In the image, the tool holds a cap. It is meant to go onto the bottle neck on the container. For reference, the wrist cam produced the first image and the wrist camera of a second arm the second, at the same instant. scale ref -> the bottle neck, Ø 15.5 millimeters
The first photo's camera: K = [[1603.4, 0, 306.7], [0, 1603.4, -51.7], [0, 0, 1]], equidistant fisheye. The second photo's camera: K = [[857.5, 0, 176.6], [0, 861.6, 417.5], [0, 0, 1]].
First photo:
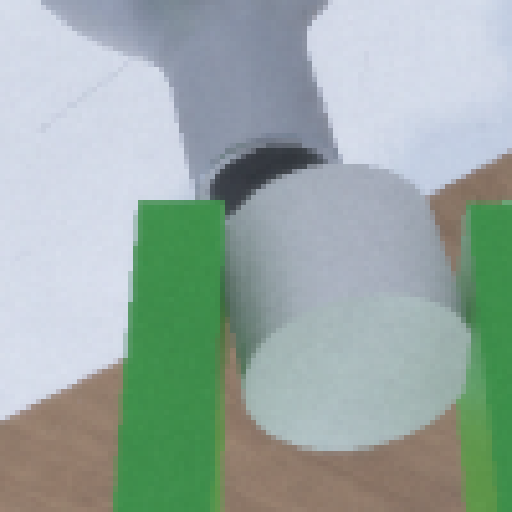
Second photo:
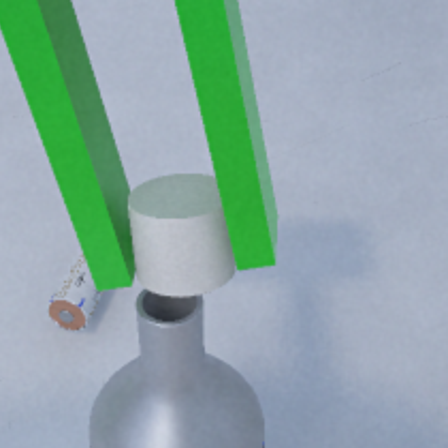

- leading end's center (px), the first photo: (326, 243)
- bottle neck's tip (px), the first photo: (269, 184)
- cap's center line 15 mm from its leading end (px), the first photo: (355, 354)
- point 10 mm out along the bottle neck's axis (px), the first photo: (290, 263)
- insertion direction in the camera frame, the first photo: [-0.22, -0.69, 0.69]
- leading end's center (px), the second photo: (186, 271)
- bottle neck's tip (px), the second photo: (169, 301)
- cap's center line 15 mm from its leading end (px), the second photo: (181, 207)
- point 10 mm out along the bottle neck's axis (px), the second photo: (167, 267)
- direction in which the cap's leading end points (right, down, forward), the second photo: [0.08, 0.78, 0.63]
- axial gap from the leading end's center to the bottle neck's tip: 8.6 mm
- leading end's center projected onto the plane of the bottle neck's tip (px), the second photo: (187, 301)
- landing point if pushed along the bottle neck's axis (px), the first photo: (307, 175)
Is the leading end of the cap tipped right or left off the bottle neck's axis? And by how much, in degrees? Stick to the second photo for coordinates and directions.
right, 2 deg
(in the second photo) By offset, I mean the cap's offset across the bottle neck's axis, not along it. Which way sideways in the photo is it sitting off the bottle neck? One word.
right
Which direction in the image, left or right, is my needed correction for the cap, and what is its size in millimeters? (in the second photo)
Left, 4.0 mm
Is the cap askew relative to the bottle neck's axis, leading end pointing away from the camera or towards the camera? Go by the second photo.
towards
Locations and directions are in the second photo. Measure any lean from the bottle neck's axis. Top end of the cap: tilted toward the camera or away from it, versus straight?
Away
